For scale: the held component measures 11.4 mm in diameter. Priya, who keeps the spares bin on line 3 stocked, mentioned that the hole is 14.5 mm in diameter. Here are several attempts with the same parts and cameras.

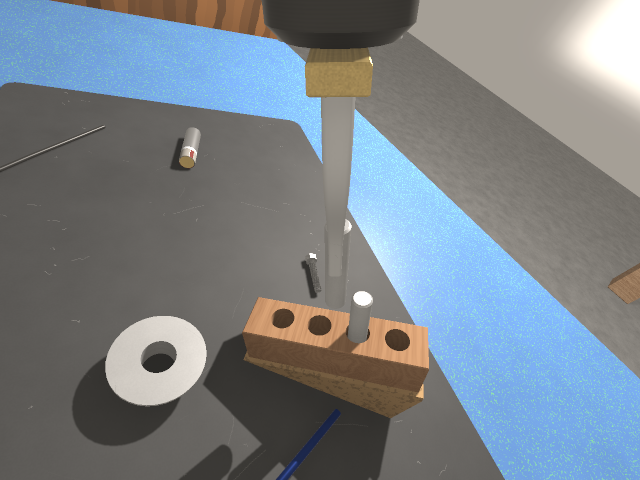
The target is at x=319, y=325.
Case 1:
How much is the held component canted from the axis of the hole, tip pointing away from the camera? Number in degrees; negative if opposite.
3
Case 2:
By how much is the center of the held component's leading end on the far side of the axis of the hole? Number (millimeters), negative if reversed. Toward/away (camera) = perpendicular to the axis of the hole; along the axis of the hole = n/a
-2.1
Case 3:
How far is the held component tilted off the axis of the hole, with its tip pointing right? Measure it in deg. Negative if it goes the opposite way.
1

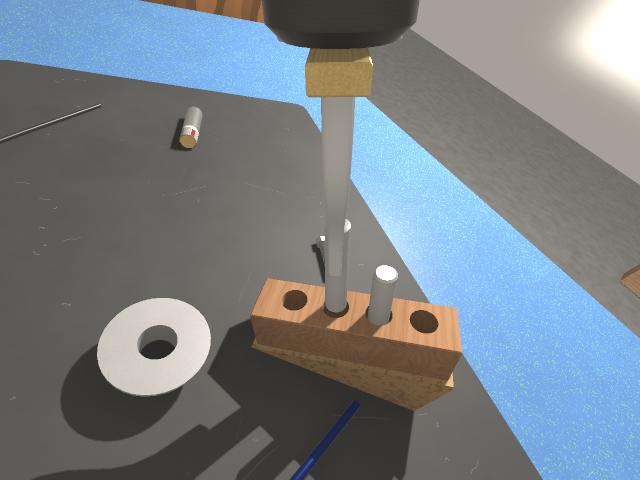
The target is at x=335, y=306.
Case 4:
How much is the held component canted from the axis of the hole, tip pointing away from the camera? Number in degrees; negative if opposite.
0
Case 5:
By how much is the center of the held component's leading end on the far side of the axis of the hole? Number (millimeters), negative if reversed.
0.0
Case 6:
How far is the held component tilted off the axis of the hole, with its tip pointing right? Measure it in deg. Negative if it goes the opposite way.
0

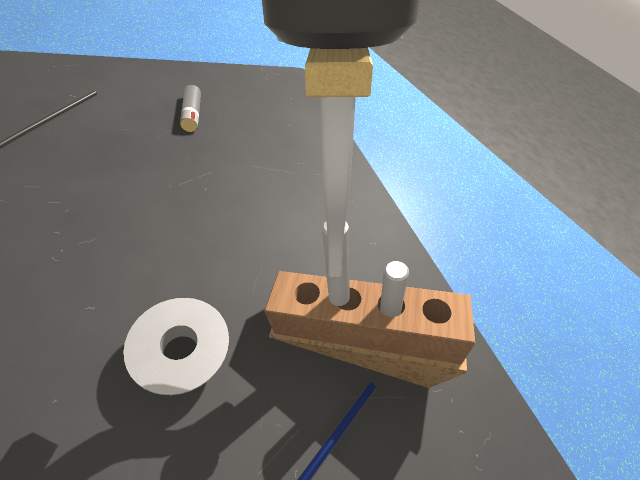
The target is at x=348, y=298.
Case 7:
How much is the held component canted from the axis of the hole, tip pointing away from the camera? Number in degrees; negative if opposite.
-2
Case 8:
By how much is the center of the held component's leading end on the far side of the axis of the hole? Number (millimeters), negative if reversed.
0.6
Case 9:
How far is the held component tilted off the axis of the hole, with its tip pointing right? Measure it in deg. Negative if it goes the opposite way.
-1

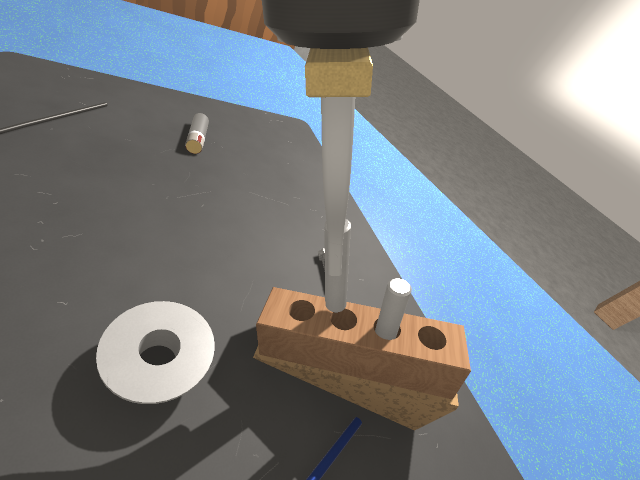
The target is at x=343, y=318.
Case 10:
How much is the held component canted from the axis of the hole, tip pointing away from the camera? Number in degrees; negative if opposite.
4
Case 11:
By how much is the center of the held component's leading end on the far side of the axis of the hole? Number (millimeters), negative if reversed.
4.6
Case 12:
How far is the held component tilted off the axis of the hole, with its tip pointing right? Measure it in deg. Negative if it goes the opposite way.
4

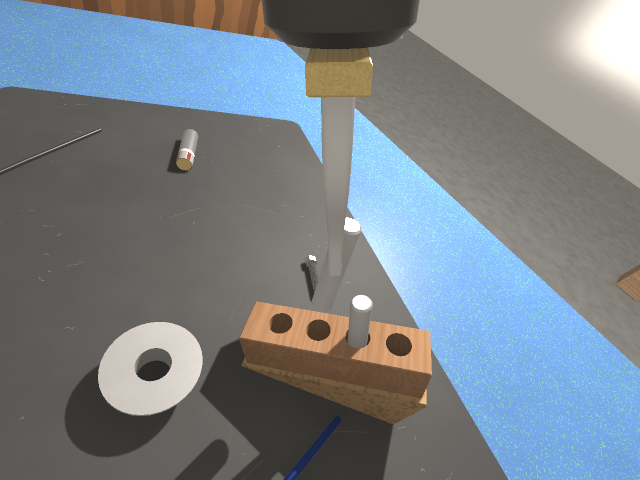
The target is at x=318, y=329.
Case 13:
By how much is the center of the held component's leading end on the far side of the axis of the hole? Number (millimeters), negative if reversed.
-0.1
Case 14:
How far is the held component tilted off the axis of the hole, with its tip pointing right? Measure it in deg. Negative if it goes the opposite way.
-13

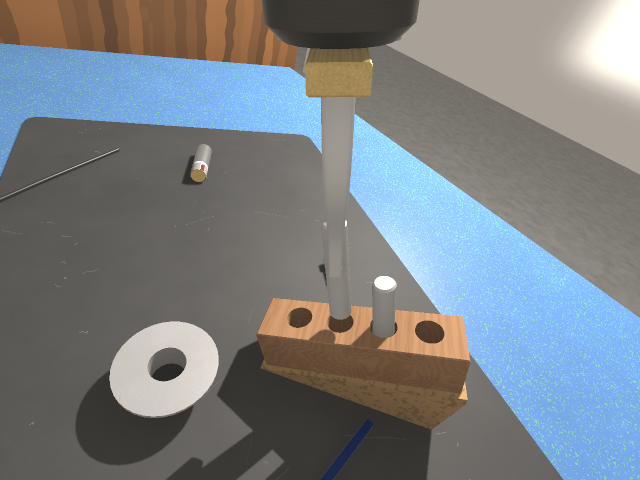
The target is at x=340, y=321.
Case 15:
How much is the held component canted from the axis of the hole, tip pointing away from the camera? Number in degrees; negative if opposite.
-2
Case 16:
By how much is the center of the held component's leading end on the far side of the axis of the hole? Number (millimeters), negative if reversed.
-1.3
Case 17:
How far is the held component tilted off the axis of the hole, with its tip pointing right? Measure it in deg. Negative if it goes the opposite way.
-1

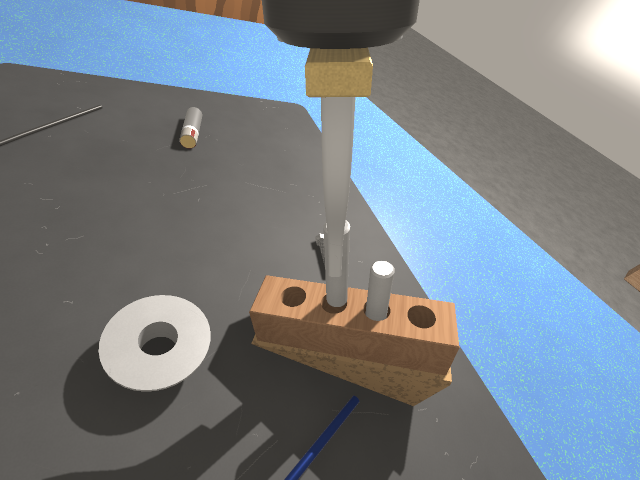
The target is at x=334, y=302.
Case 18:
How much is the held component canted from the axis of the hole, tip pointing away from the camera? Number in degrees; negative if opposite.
5
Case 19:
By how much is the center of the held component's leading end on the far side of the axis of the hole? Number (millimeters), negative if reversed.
1.2
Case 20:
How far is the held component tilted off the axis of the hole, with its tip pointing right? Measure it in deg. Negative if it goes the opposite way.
0

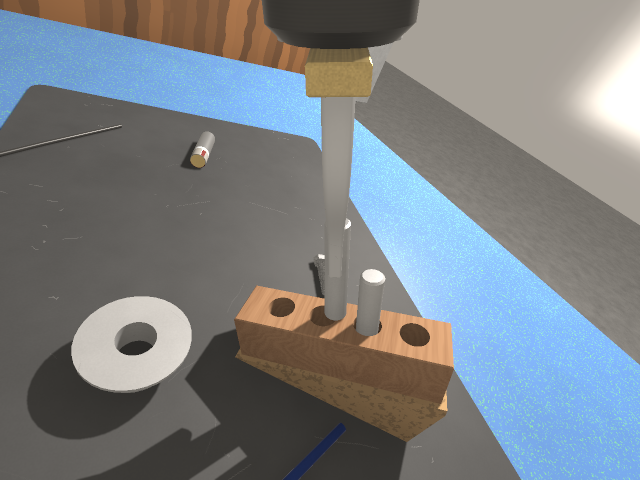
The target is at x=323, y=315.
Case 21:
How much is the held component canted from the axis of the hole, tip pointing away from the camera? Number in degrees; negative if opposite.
0
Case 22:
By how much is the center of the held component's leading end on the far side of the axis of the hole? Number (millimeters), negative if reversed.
1.5
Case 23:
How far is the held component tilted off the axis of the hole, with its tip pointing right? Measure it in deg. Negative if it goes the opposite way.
0
